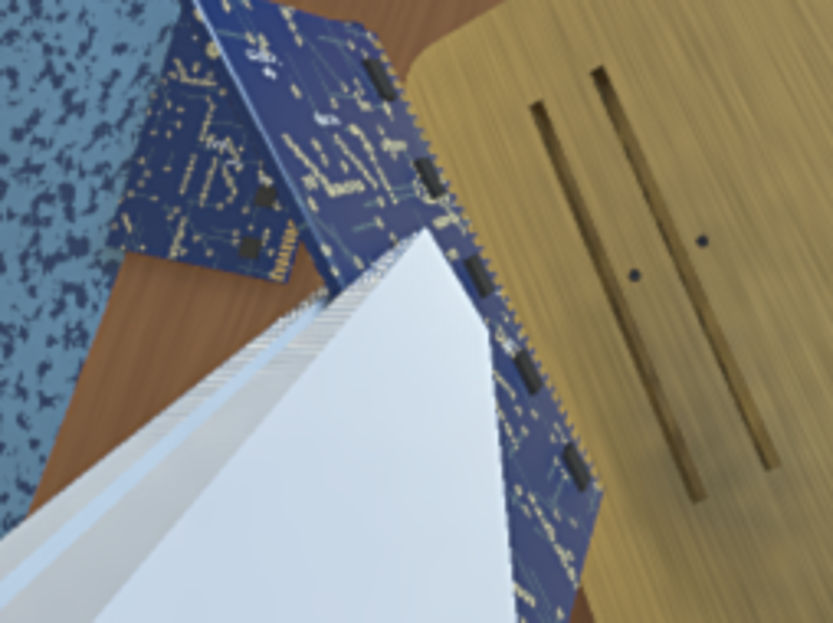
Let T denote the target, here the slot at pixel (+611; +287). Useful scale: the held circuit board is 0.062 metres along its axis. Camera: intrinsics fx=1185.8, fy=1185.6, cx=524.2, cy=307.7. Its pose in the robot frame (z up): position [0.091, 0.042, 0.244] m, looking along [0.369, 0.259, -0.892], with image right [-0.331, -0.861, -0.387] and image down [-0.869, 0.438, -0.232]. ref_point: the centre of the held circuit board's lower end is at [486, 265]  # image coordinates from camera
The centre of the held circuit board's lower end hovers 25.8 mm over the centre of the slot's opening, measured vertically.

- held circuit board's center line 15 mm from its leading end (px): [465, 278]
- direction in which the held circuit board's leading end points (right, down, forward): [0.15, -0.15, 0.98]
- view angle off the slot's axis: 23.9°
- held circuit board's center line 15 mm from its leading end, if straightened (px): [438, 235]
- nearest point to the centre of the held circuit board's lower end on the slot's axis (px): [551, 241]
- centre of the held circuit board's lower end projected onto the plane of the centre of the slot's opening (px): [554, 308]
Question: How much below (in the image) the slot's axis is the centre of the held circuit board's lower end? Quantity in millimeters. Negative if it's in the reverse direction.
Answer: 2.4
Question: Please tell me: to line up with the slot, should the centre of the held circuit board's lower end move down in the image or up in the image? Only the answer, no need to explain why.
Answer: up
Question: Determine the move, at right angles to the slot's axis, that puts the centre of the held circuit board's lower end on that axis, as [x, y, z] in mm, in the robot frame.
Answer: [-1.2, -10.0, 0.0]
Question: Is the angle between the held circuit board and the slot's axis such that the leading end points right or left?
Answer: left
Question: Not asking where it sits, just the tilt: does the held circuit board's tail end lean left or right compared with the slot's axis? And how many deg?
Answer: right, 12.5°
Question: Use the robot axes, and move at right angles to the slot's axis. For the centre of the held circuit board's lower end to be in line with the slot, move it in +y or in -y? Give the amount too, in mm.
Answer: -y, 10.0 mm
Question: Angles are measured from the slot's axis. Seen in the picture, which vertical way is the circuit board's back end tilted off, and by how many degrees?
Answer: Down, 22.8°
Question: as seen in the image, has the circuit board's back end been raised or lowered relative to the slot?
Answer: it's been lowered.
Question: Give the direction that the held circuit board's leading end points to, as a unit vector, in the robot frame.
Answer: [0.44, 0.06, -0.90]
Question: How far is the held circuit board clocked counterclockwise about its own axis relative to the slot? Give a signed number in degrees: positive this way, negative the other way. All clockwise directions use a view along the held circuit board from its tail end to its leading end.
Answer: -0.3
